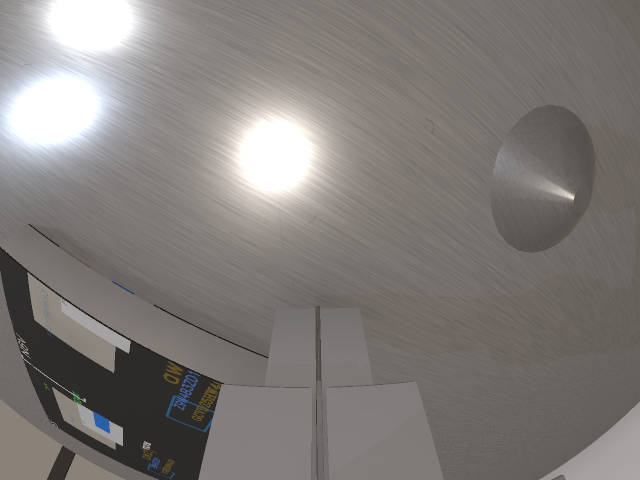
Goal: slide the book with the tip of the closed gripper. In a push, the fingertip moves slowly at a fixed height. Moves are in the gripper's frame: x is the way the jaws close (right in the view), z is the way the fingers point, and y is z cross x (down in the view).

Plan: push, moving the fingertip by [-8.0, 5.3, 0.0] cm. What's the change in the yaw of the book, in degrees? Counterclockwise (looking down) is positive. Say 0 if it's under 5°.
0

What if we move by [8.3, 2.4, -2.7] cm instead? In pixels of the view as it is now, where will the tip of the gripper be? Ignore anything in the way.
[514, 391]

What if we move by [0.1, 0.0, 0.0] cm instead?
[321, 326]

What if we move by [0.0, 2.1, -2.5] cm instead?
[319, 411]
